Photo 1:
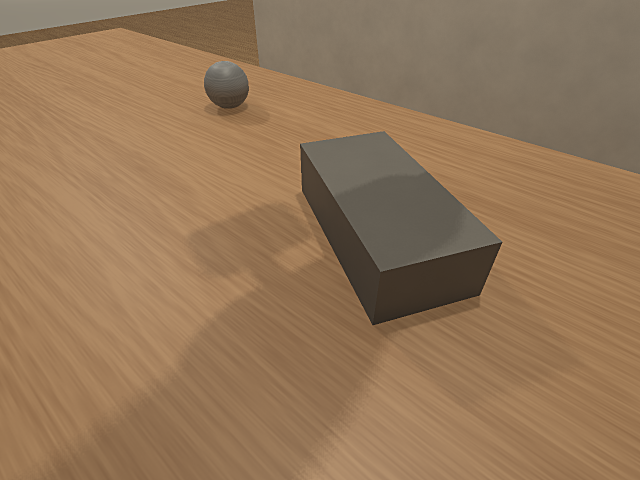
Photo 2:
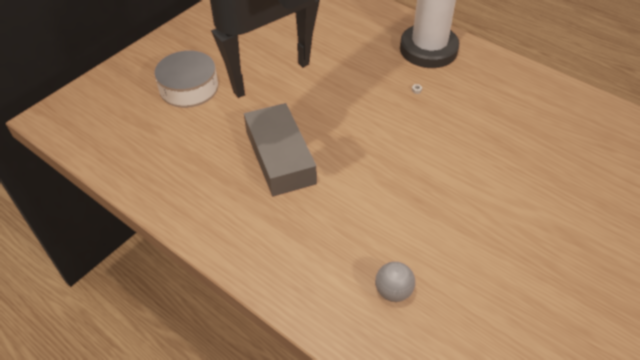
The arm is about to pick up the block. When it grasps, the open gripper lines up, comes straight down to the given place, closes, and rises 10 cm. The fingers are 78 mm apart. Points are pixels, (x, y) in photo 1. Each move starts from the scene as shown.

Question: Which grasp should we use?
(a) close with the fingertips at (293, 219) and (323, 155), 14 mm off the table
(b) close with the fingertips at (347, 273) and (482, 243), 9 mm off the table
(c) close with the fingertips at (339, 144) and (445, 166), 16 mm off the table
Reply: (b)
